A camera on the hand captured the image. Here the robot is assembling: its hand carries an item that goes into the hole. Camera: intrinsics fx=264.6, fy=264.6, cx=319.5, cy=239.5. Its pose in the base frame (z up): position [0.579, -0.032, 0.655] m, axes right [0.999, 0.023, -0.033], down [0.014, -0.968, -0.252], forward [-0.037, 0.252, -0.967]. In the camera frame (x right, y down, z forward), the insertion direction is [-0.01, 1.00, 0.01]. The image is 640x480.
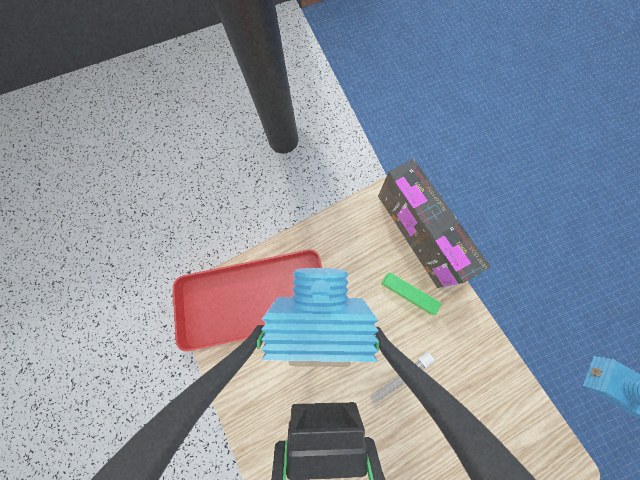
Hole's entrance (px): (325, 416)
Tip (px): (319, 359)
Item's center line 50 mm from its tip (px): (320, 271)
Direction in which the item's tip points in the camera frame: [-0.01, 1.00, 0.01]
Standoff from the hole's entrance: 29.8 mm
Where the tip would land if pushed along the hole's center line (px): (318, 410)
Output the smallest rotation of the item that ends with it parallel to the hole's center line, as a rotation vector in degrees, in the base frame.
[0, 0, 0]
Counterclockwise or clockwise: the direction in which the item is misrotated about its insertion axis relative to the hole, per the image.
clockwise
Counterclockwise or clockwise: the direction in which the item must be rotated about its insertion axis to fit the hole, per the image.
counterclockwise
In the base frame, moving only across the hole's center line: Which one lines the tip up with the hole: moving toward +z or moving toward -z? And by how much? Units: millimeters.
+z, 4.2 mm
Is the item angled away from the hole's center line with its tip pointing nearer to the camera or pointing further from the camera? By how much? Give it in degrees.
0°
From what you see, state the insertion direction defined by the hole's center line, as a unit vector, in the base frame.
[0.00, -0.97, -0.26]
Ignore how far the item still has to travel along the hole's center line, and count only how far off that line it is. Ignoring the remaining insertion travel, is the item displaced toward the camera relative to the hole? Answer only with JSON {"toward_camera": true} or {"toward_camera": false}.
{"toward_camera": false}
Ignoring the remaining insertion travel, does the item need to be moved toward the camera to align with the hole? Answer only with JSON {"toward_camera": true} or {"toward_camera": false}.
{"toward_camera": true}
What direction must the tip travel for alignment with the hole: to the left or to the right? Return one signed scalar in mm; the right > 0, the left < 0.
4.1
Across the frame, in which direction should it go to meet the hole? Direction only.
right
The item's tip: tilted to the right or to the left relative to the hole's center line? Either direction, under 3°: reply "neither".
neither
